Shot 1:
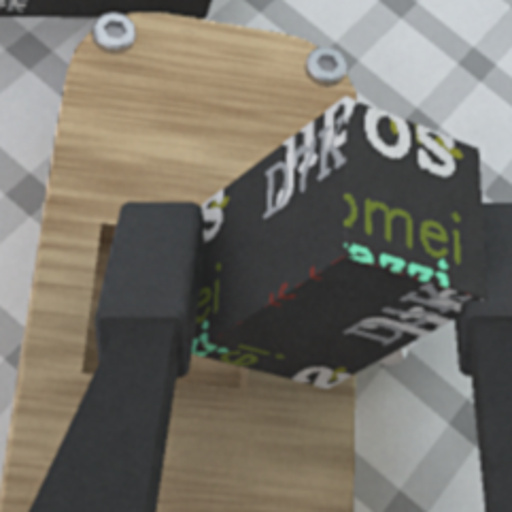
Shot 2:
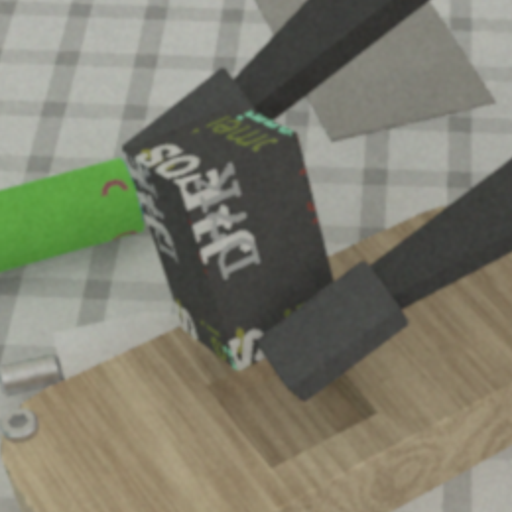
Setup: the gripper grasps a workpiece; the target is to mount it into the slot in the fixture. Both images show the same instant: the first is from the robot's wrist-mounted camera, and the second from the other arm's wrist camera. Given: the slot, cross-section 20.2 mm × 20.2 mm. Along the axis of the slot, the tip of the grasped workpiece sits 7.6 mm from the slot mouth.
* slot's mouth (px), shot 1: [172, 304]
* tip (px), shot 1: [263, 297]
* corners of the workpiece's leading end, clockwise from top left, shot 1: [200, 206], [328, 246], [326, 389], [189, 354]
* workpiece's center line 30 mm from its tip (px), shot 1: [411, 201]
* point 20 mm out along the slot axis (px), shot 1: [200, 234]
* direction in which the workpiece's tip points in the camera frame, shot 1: [-0.62, 0.47, 0.63]
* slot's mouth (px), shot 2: [291, 399]
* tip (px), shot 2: [262, 325]
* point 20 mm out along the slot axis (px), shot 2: [286, 312]
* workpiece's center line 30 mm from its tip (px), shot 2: [210, 148]
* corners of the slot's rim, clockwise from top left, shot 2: [205, 385], [310, 334], [378, 412], [271, 468]
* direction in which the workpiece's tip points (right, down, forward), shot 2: [0.20, 0.76, 0.62]
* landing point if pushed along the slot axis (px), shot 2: [264, 356]
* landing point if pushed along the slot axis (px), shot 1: [250, 321]
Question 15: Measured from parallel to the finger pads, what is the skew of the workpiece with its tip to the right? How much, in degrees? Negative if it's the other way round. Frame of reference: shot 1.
-35
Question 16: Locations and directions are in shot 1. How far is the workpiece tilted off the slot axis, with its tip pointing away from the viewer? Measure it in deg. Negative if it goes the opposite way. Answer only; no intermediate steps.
-8
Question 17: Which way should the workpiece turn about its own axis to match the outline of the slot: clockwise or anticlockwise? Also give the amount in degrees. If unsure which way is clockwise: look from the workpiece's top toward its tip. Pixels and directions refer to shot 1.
clockwise, 1°
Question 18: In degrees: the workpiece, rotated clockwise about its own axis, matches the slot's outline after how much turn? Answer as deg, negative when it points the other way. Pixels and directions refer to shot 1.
+1
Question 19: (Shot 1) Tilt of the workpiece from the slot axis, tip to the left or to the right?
left
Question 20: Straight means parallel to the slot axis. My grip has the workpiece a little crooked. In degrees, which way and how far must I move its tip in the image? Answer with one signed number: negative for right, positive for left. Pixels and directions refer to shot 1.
-20°
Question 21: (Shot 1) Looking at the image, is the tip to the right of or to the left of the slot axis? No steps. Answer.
right
